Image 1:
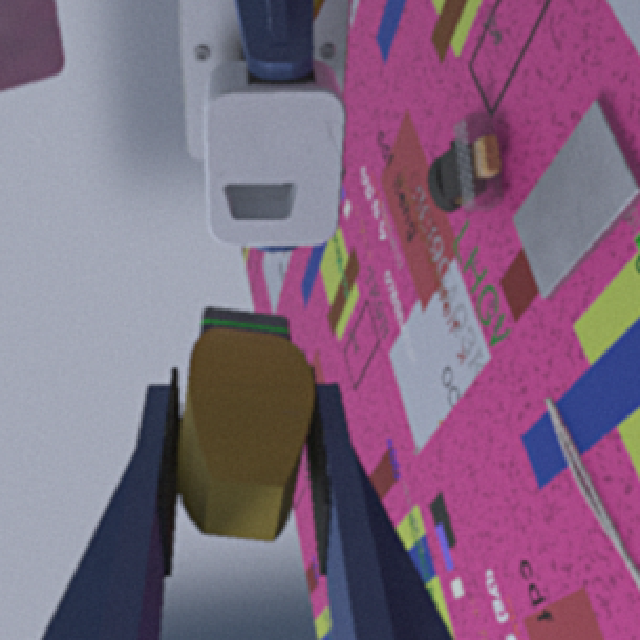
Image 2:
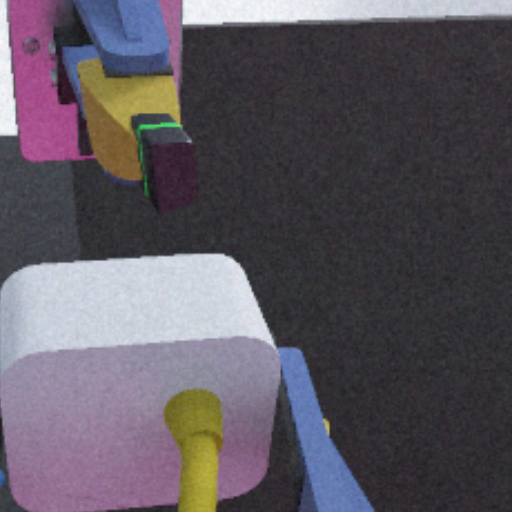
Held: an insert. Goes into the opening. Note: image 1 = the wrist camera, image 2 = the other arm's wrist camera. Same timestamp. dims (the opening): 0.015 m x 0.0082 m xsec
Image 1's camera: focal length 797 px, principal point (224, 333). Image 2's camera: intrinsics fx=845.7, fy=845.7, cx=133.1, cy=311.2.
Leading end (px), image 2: (175, 176)
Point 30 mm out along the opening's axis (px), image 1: (265, 277)
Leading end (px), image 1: (243, 330)
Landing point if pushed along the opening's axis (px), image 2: (218, 294)
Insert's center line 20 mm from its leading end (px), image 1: (243, 388)
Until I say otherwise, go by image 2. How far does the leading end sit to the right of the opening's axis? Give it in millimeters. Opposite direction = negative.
8
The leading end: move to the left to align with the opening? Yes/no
Yes
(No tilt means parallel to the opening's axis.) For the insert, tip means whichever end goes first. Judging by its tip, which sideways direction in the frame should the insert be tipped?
Left
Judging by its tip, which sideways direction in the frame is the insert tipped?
Right
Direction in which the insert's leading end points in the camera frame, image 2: [0.28, 0.57, -0.77]
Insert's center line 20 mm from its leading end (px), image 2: (142, 129)
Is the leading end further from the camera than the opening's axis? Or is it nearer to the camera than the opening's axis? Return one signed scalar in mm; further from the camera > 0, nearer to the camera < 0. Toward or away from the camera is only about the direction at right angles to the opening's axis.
-2
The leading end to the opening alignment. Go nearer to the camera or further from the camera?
Further
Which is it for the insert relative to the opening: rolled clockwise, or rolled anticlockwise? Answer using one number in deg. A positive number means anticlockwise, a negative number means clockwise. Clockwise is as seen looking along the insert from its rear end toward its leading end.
-8
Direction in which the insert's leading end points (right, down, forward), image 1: [0.02, -0.43, 0.90]
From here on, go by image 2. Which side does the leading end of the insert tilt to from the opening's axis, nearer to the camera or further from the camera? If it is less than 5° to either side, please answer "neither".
neither
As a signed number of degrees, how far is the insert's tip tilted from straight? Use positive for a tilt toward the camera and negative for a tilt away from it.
-3°
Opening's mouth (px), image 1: (260, 202)
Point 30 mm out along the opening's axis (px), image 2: (140, 215)
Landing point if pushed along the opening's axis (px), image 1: (242, 232)
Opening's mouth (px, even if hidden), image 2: (168, 320)
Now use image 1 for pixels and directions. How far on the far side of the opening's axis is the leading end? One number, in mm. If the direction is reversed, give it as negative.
7
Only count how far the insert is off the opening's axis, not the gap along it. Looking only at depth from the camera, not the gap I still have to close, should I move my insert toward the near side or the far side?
Toward the near side.
